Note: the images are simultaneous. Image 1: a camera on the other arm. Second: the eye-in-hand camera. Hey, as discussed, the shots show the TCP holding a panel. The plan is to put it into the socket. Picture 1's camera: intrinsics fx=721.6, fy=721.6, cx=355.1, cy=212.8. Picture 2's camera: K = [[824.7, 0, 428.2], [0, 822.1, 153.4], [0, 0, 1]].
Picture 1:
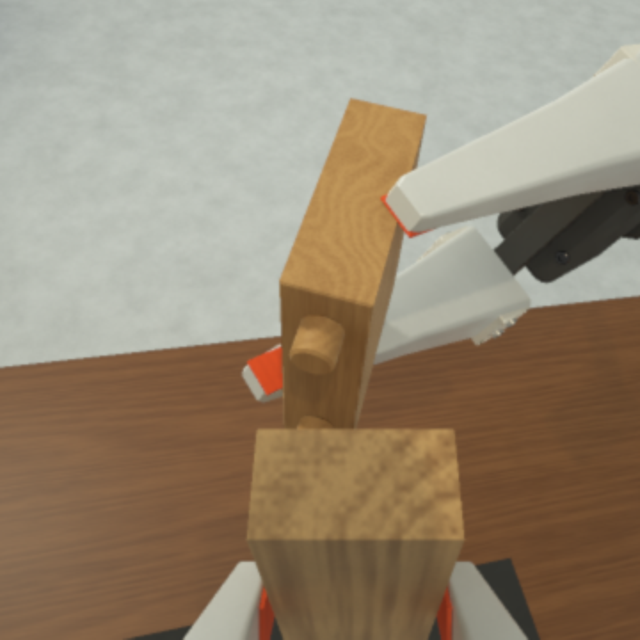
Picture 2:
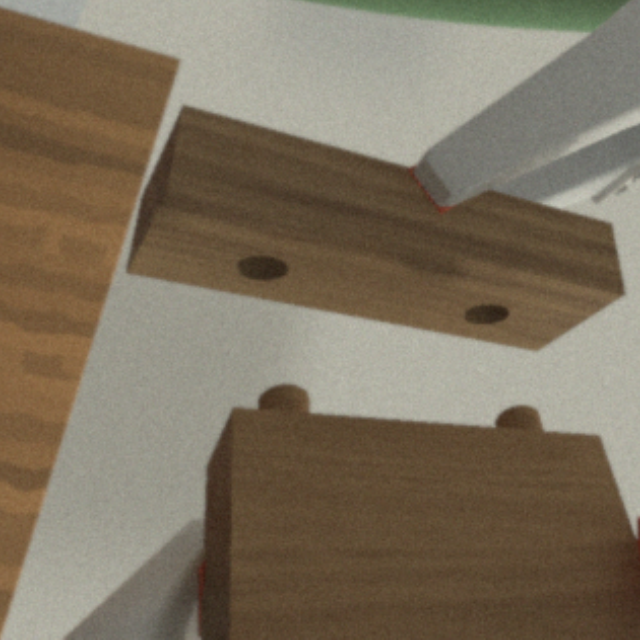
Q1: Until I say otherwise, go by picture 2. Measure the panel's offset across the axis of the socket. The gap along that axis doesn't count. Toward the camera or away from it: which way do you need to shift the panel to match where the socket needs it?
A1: Toward
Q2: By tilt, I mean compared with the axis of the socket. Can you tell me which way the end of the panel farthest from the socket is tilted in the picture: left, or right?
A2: Right
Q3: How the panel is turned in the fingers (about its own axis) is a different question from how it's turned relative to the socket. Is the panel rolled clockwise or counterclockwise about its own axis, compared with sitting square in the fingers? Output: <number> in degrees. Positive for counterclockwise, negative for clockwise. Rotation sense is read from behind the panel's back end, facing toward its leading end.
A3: -23
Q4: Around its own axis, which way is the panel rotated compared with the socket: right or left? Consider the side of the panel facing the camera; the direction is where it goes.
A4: left
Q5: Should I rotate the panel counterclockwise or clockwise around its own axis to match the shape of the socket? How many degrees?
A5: clockwise, 4°
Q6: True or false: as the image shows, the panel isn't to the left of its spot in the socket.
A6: True
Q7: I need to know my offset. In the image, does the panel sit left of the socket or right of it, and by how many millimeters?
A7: Right of it, 4 mm
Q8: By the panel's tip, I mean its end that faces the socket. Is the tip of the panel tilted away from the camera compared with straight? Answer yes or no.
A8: yes
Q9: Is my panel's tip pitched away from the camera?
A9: Yes.
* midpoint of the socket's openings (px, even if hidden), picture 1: (338, 521)
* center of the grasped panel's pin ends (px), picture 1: (309, 415)
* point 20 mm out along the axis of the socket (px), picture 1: (340, 424)
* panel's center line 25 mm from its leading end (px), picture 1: (341, 313)
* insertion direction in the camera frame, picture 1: [0.00, 0.76, -0.65]
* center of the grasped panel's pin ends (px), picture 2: (406, 406)
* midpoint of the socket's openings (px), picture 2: (380, 292)
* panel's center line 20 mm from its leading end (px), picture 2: (424, 514)
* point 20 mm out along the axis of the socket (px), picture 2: (380, 399)
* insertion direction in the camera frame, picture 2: [-0.03, -0.81, 0.59]
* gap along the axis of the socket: 18 mm
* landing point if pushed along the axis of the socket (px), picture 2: (404, 313)
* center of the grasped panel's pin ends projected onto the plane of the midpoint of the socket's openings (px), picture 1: (305, 506)
